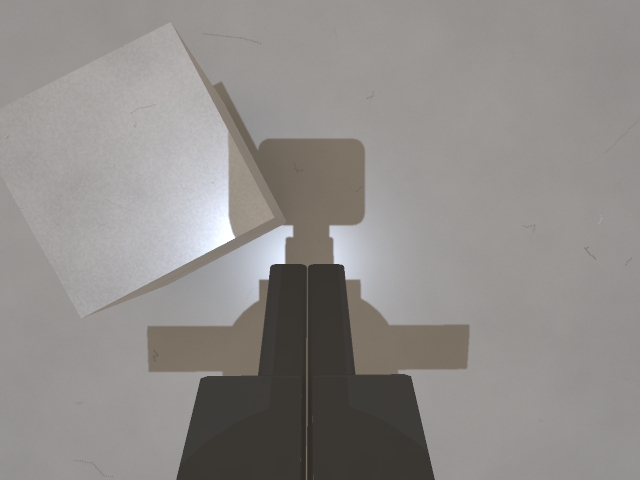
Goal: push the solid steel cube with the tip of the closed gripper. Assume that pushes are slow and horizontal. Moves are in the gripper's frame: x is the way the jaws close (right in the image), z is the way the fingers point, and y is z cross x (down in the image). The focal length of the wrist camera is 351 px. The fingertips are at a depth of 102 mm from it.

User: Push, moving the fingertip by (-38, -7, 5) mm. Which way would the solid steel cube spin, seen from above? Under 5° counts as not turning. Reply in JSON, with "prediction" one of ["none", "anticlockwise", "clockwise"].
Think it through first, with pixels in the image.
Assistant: The push goes from (307, 279) to (175, 249).
In the image, it goes mostly left.
The center of mass is at (168, 185). Projected to the push's height, it's at (133, 173).
The push's line passes below the center of mass.
Pushing left, below the center of mass, turns it clockwise.
Answer: {"prediction": "clockwise"}

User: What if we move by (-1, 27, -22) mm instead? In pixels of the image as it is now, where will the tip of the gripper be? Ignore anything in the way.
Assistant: (304, 395)

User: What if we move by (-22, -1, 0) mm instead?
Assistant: (230, 277)
